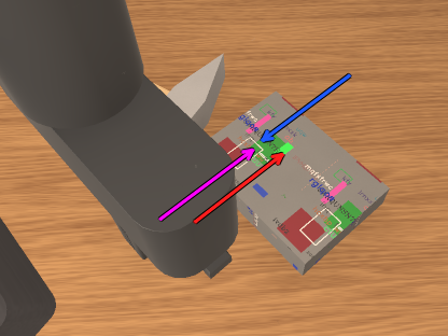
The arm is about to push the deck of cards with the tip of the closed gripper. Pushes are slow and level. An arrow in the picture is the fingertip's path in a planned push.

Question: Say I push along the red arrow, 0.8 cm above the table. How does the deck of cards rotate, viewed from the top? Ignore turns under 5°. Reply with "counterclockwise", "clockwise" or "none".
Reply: clockwise
